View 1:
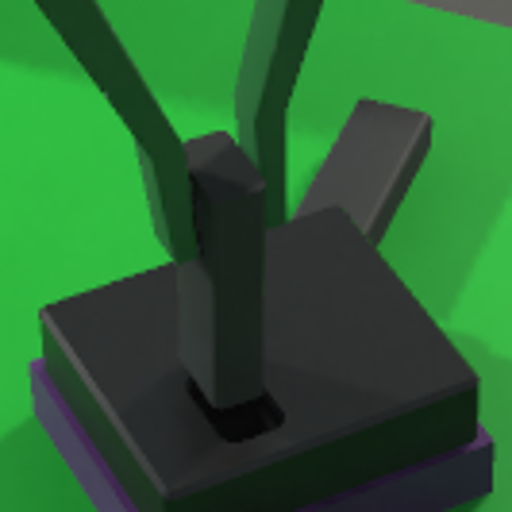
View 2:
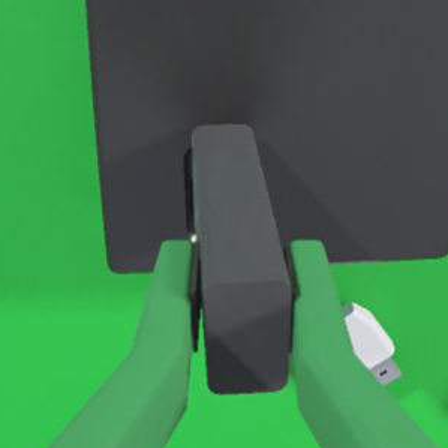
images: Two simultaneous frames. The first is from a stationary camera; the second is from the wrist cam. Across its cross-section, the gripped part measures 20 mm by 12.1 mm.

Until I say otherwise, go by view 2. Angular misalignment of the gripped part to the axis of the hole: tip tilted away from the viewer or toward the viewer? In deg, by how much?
1.2° toward
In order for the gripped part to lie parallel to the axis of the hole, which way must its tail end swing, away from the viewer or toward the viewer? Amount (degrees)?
1.2° toward
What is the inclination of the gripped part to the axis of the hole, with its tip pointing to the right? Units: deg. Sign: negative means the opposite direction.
-1.0
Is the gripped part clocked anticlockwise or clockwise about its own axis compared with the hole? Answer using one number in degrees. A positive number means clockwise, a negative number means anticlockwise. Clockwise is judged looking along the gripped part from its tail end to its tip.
0.8
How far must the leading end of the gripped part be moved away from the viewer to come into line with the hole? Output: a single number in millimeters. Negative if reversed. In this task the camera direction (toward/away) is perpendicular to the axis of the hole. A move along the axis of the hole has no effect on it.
6.7
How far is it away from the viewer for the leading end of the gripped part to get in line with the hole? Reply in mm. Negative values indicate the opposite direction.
6.7
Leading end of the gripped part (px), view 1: (221, 372)
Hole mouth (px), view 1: (234, 401)
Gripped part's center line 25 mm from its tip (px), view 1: (220, 287)
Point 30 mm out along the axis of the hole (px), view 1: (231, 298)
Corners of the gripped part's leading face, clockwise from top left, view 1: (175, 351), (226, 335), (267, 394), (215, 411)
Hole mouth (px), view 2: (222, 194)
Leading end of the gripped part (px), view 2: (222, 170)
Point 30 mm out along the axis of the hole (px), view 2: (229, 267)
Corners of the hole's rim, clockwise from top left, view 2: (187, 148), (254, 146), (255, 238), (191, 241)
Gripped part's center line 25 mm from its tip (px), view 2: (231, 230)
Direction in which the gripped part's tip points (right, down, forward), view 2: [-0.08, -0.41, 0.91]
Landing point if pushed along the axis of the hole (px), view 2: (222, 165)
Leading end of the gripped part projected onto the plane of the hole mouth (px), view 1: (221, 382)
